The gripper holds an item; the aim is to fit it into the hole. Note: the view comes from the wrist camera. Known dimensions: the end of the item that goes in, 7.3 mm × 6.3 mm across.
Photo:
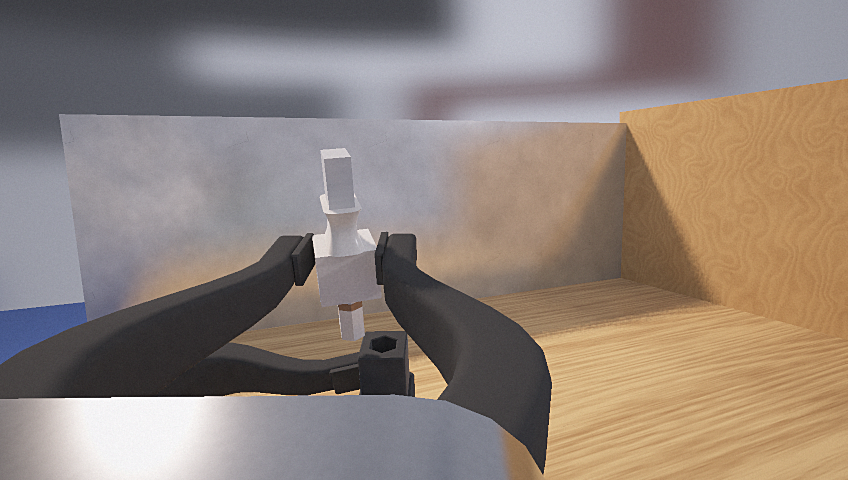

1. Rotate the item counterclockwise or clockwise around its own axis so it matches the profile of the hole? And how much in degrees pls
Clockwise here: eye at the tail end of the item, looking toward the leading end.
clockwise, 17°

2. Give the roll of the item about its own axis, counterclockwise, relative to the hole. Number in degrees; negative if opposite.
+17

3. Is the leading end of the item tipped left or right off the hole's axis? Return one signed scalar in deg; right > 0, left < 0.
0
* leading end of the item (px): (352, 334)
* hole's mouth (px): (383, 343)
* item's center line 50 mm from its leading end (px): (335, 158)
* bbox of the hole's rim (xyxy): [370, 336, 396, 351]
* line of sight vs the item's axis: 58°
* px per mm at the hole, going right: 3.5
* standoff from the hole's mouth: 4.7 mm
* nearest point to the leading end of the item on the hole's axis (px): (382, 329)
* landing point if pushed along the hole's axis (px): (354, 348)
